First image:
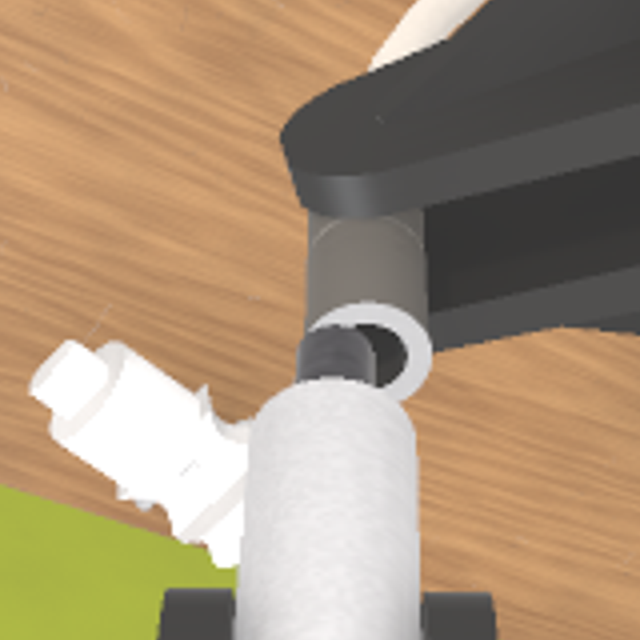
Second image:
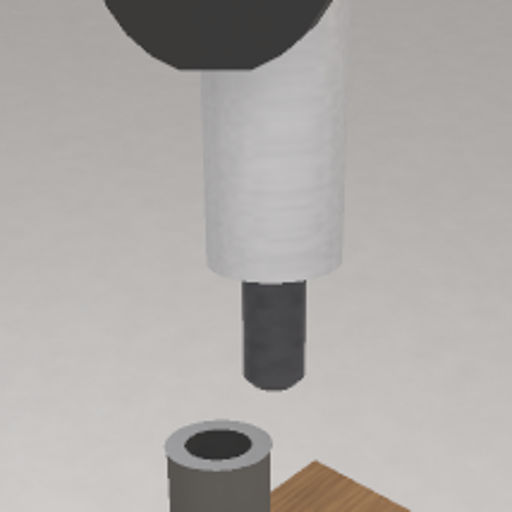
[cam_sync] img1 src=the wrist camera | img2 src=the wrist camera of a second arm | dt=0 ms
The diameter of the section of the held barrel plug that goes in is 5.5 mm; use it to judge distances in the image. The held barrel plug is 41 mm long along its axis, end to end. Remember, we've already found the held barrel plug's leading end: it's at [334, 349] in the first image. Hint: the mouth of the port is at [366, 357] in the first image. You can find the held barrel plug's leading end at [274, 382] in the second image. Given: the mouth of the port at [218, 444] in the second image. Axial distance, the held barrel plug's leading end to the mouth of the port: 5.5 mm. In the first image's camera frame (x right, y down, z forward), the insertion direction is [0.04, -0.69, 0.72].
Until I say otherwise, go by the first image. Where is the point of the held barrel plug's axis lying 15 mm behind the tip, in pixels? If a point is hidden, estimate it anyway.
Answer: [331, 484]
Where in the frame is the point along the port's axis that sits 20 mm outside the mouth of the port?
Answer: [368, 532]
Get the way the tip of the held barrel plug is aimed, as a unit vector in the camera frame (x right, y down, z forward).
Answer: [0.05, -0.69, 0.72]
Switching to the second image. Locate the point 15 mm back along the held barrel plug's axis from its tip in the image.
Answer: [274, 212]
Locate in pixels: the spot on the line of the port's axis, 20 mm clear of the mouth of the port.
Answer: [211, 225]
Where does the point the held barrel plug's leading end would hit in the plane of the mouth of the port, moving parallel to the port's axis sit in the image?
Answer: [274, 437]
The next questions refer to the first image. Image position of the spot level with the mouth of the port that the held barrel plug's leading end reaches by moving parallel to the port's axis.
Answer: [335, 305]
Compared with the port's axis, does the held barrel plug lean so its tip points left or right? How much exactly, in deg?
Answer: 0 deg
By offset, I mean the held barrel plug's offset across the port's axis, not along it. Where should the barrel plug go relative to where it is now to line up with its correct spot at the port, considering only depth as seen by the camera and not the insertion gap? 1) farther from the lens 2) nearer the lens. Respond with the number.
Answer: 1
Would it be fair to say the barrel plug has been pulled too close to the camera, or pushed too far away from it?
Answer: pulled
